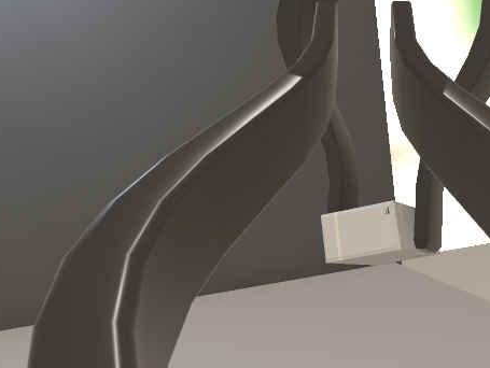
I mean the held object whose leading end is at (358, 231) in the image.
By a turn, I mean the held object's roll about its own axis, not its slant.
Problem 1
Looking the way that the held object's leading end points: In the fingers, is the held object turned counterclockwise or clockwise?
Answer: clockwise

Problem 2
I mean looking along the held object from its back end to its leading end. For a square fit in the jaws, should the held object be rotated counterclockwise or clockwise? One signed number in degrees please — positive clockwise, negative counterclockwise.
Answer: -11.0

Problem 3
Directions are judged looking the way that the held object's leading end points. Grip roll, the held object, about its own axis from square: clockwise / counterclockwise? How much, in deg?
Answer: clockwise, 11.0 deg
